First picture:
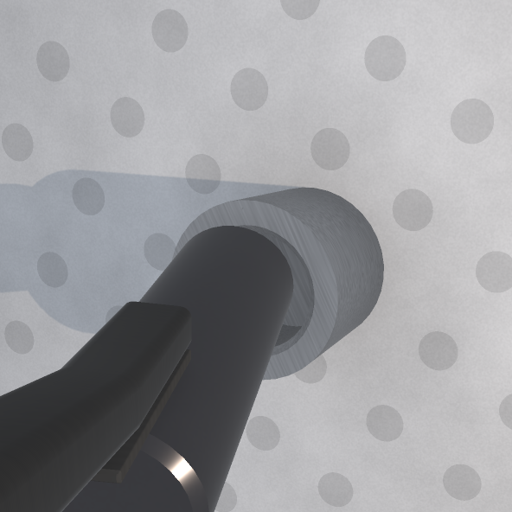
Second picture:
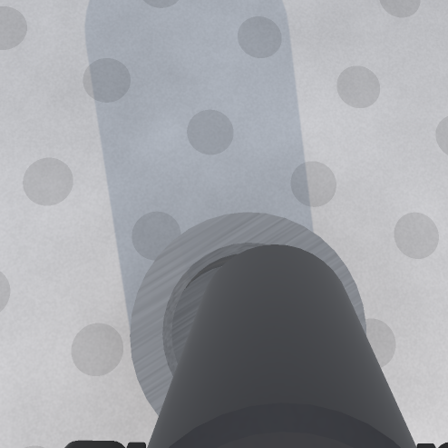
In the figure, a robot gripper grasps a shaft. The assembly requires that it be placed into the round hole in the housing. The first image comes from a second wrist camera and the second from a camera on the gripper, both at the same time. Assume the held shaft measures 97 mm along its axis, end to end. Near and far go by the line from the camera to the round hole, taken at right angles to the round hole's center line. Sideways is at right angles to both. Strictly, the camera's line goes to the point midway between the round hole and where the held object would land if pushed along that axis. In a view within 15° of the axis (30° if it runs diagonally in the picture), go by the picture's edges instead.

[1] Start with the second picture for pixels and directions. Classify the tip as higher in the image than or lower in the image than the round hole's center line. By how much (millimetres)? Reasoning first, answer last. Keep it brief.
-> Tip at (275, 319), round hole at (250, 330)
Gap along the axis ≈ 6.0 mm
Pushed straight in, it lands at (270, 320)
Its miss has a component of 10.4 px toward the top of the picture
Scale that way ≈ 4.79 px/mm
Offset = 10.4 / 4.79 = 2.2 mm
Answer: higher, 2.2 mm
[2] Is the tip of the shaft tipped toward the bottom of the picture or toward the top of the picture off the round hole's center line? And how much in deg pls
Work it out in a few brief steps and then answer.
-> Tip at (275, 319)
50 mm back along its center line: (278, 403)
If it were straight, that would be at (326, 306)
The difference has a component of 97.0 px toward the bottom of the picture
At about 6.99 px/mm, that's 97.0 / 6.99 = 13.9 mm
Its back end leans asin(13.9 / 50) = 16° that way, so its tip points toward the top of the picture
Answer: up, 16°
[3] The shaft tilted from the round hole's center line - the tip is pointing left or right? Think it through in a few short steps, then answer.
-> Tip at (275, 319)
50 mm back along its center line: (278, 403)
If it were straight, that would be at (326, 306)
The difference has a component of 46.0 px left
At about 6.59 px/mm, that's 46.0 / 6.59 = 7.0 mm
Its back end leans asin(7.0 / 50) = 8° that way, so its tip points right
Answer: right
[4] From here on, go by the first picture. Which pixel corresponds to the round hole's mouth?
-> (251, 292)
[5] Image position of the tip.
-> (235, 279)
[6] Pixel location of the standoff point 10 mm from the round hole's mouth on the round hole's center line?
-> (234, 300)
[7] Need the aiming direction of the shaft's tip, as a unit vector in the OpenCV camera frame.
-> [0.00, -0.41, 0.91]
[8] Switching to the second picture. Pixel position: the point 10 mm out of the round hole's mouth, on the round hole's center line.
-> (256, 329)
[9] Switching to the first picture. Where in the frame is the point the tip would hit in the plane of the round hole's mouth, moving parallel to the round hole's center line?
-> (245, 275)
